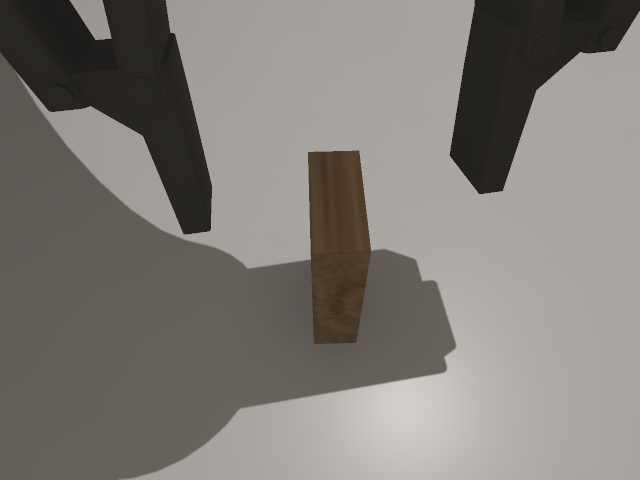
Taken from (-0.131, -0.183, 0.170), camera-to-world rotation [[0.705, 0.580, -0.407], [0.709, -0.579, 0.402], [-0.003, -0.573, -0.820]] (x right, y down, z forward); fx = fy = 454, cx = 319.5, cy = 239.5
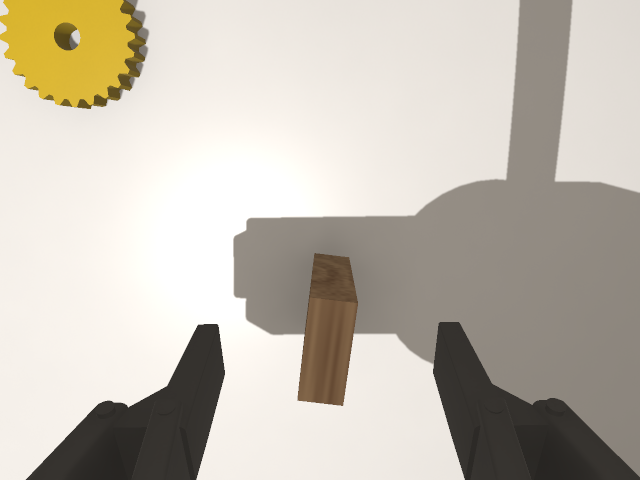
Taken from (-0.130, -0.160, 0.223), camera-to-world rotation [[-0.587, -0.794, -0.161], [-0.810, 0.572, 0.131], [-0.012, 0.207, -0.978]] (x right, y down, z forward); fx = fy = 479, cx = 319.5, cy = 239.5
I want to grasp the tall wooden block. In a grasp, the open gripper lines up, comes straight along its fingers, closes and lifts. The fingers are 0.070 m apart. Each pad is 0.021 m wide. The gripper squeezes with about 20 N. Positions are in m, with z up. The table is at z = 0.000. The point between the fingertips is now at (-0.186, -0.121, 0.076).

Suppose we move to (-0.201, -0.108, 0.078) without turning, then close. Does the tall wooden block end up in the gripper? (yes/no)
no

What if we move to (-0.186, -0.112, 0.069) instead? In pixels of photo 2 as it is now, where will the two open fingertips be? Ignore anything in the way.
(206, 354) and (409, 353)

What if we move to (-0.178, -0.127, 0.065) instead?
(229, 310) and (432, 308)

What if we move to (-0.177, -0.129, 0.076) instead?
(224, 316) and (441, 315)
